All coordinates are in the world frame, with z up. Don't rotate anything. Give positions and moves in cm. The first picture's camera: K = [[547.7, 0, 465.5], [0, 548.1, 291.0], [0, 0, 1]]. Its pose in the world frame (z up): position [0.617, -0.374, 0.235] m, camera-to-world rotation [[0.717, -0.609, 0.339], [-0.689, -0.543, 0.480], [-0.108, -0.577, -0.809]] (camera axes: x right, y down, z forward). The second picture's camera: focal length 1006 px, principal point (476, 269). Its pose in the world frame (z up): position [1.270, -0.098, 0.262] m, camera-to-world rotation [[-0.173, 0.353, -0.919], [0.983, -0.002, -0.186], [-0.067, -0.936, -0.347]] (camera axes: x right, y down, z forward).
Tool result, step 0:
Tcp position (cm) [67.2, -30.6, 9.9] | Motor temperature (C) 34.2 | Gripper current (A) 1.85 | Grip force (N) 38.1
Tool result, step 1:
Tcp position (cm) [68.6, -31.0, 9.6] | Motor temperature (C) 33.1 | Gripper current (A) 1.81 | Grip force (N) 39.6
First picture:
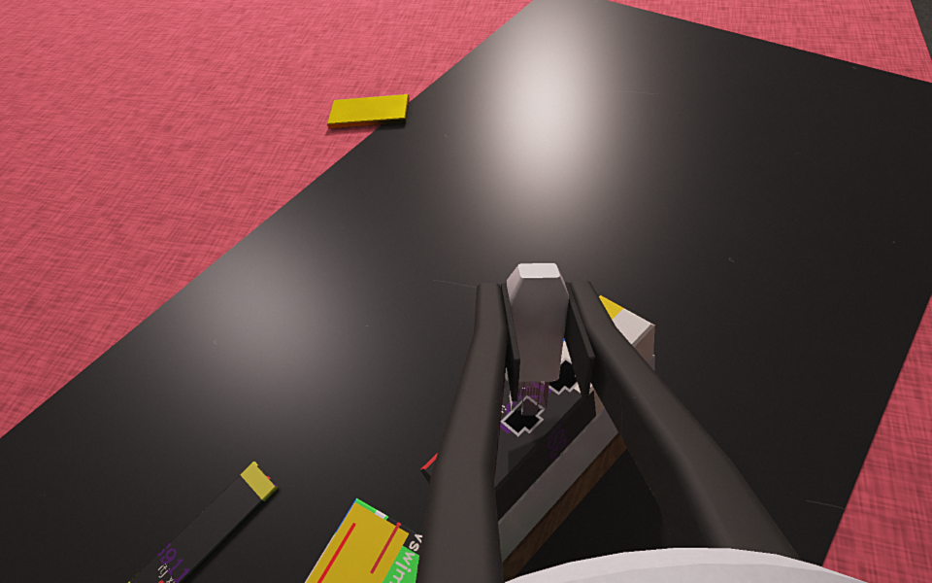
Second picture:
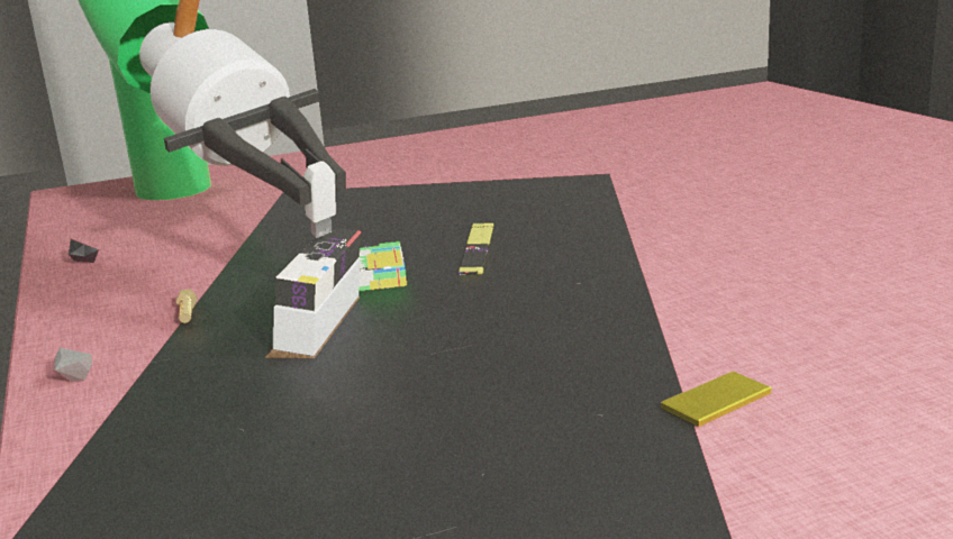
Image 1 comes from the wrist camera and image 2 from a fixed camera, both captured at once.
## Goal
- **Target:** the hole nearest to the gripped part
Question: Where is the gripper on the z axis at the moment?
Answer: 9.6 cm
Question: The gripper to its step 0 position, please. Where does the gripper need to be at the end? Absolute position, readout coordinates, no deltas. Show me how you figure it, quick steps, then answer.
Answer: Now at [68.6, -31.0, 9.6]
Move by [-1.4, 0.4, 0.3]
x: 68.6 - 1.4 = 67.2
y: -31.0 + 0.4 = -30.6
z: 9.6 + 0.3 = 9.9
Answer: [67.2, -30.6, 9.9]
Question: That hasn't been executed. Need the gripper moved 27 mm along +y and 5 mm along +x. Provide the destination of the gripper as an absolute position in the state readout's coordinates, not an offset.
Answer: [69.1, -28.3, 9.6]
